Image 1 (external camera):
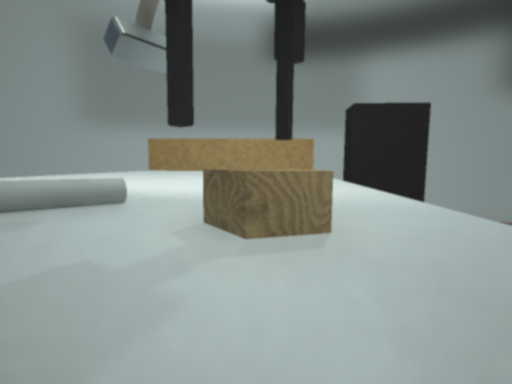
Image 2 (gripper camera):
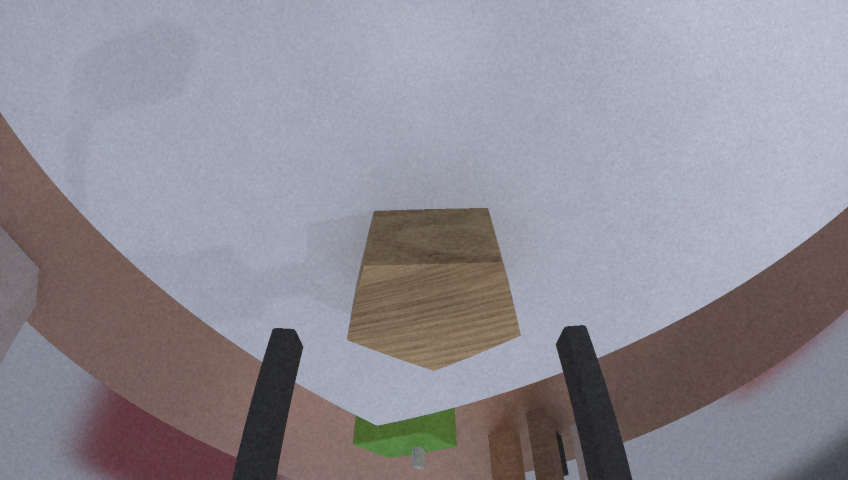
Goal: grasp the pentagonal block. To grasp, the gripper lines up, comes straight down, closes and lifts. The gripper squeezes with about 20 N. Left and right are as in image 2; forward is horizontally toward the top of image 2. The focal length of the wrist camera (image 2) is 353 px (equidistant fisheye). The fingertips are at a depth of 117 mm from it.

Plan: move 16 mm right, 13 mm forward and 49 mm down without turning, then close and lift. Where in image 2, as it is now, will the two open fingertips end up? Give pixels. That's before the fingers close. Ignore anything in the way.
(357, 224) and (569, 223)

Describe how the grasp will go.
A finger catches its edge, and pushes it aside.

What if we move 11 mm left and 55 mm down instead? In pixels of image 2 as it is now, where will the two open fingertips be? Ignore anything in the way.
(307, 239) and (504, 237)
